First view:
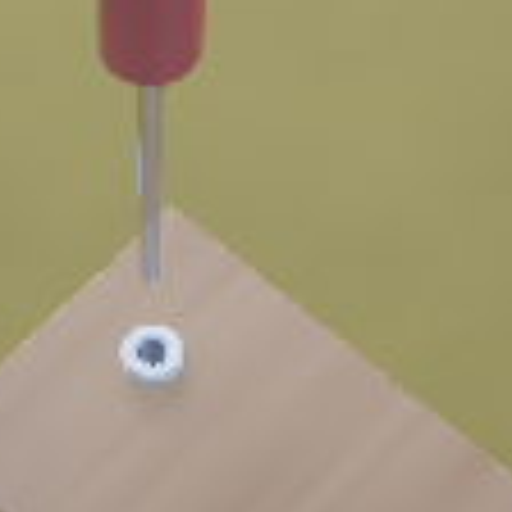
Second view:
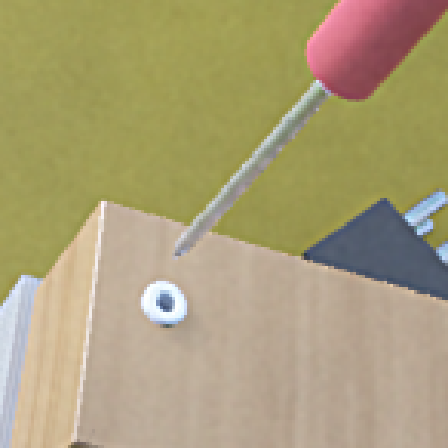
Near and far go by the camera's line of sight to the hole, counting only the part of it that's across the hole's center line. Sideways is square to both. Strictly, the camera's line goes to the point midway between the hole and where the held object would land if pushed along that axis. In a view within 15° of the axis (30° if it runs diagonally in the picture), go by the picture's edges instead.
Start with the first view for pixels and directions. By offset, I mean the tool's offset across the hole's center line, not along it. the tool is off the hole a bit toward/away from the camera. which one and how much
away, 3.5 mm
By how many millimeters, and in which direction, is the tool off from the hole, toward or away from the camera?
3.5 mm away from the camera
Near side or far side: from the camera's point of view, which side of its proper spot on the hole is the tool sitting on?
Far side
